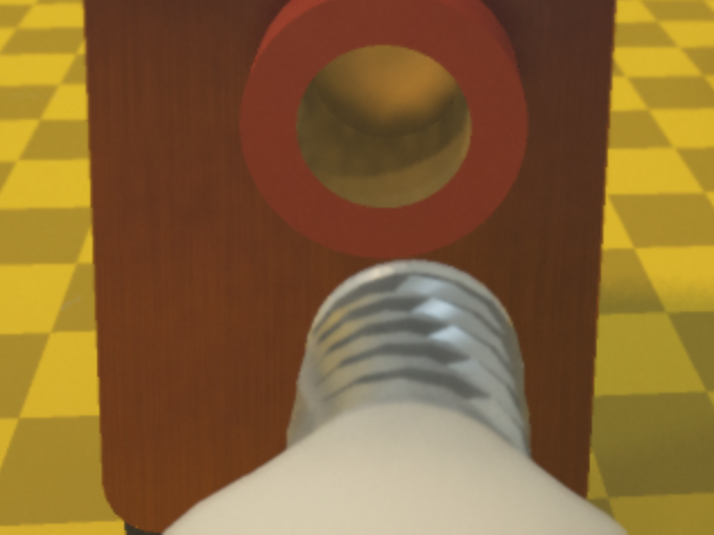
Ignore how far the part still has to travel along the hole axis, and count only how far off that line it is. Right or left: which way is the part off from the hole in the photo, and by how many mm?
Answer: Right, 3.4 mm
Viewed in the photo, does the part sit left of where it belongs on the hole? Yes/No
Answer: No
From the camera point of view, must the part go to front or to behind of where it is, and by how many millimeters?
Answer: To front, 3.6 mm
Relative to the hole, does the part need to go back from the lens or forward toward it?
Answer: Forward toward the lens, 3.6 mm.
